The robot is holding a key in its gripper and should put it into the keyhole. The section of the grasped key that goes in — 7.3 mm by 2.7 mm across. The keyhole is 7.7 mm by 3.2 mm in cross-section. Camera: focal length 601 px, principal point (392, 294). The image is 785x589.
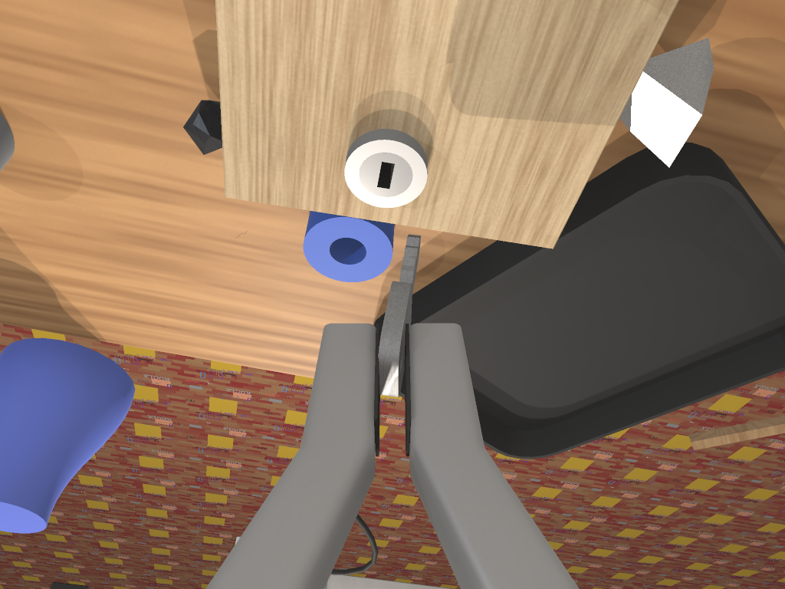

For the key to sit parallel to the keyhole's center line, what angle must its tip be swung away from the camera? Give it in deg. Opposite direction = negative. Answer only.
3.7
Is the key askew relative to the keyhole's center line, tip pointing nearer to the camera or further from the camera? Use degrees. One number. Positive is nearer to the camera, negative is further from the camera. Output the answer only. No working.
3.7
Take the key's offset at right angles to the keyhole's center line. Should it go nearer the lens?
Yes
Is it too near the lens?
No
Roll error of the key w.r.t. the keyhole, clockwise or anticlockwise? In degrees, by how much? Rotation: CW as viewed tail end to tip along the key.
9.5° anticlockwise
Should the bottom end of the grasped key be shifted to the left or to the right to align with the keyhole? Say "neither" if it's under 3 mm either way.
Left
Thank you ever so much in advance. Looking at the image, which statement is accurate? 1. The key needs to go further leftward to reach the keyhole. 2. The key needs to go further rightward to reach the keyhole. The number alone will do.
1
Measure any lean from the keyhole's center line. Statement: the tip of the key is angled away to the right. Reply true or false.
true
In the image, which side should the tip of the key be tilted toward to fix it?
Left
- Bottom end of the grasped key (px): (414, 238)
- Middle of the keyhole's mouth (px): (385, 175)
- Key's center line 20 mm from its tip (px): (401, 308)
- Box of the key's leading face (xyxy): [408, 234, 420, 242]
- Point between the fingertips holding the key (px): (392, 345)
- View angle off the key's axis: 46.0°
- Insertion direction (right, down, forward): [0.04, -0.74, 0.67]
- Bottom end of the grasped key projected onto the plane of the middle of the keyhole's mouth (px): (416, 182)
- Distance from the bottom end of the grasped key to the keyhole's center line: 8 mm
